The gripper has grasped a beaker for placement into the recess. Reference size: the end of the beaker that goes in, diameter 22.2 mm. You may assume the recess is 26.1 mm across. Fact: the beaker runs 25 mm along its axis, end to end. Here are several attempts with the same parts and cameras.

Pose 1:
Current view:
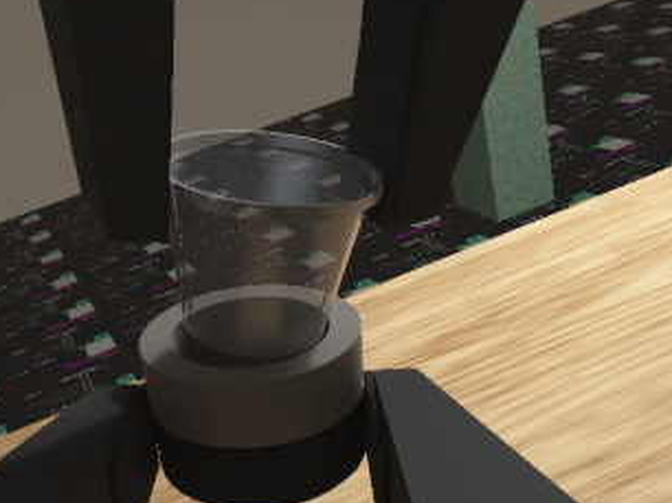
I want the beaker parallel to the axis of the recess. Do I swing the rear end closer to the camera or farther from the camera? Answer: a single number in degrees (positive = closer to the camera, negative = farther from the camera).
-2
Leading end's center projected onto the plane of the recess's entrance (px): (255, 335)

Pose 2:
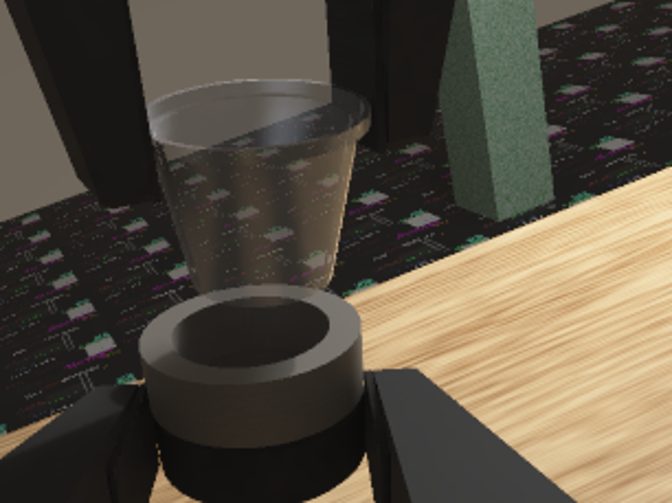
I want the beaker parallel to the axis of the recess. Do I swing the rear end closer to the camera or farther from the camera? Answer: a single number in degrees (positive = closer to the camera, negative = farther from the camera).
-4
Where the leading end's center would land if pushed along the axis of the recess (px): (267, 324)

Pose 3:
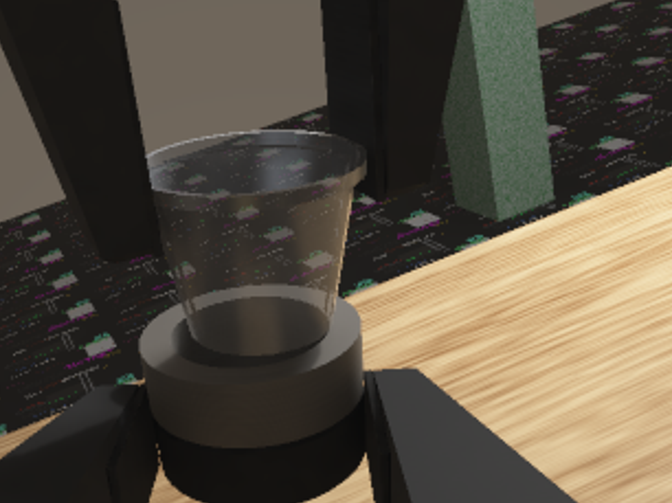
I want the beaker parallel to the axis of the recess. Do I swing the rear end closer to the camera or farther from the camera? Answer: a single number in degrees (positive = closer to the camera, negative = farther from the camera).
1
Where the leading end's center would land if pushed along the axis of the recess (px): (263, 340)

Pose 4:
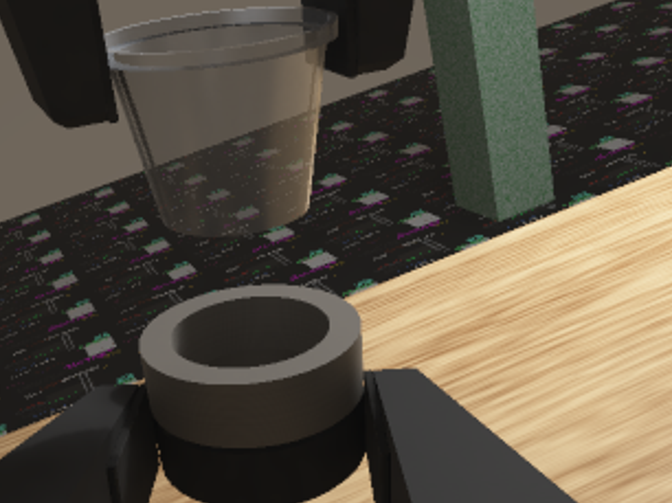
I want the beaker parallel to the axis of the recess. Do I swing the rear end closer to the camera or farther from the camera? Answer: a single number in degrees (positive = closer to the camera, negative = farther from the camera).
0
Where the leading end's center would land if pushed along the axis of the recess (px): (249, 329)

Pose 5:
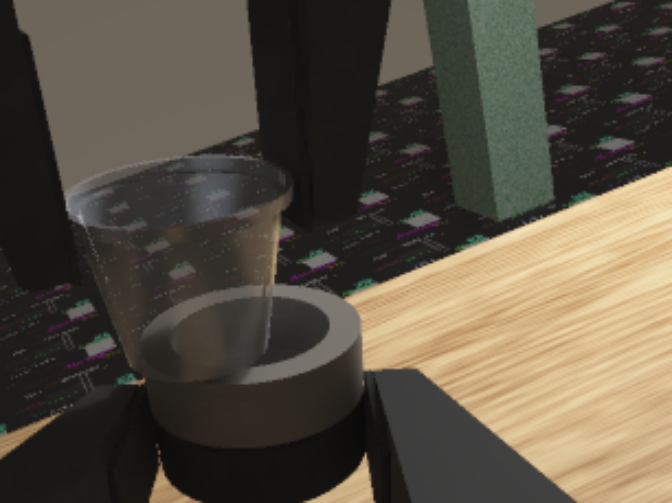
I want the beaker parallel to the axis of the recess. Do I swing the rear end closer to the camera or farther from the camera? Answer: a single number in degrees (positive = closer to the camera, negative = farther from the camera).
0
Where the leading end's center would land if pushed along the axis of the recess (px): (198, 349)

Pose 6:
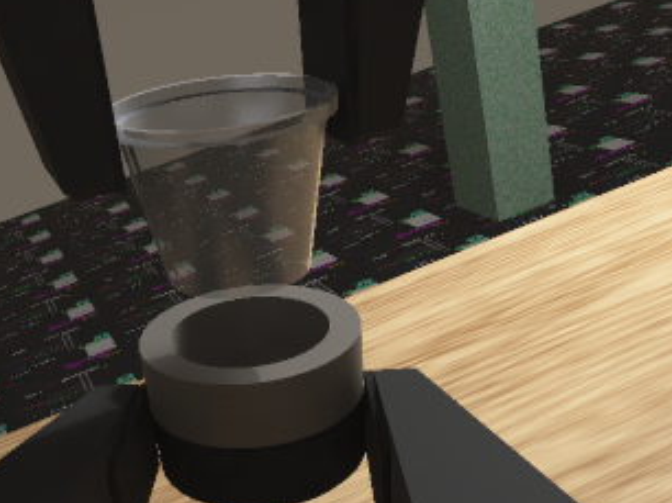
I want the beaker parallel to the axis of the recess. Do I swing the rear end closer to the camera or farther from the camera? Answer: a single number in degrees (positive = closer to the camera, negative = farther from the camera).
0
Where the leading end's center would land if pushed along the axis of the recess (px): (246, 330)

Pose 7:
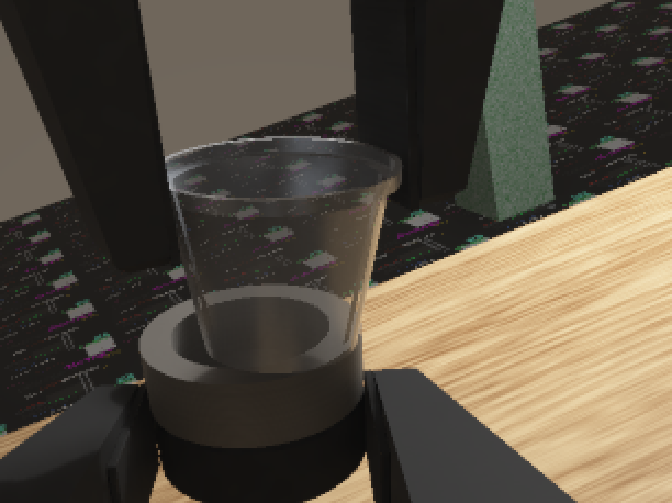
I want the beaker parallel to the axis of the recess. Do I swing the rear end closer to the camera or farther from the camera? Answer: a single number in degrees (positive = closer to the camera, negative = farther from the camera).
2
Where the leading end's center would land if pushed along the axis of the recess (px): (283, 366)

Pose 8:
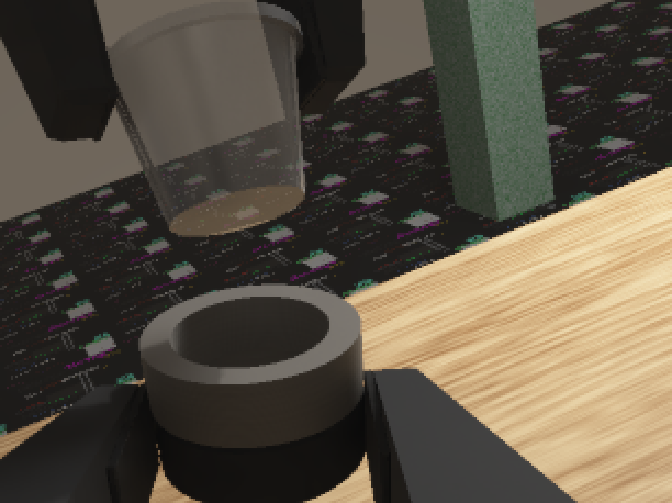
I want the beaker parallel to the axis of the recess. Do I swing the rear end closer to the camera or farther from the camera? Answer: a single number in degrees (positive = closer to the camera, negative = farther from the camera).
34
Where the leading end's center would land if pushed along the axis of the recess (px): (248, 310)
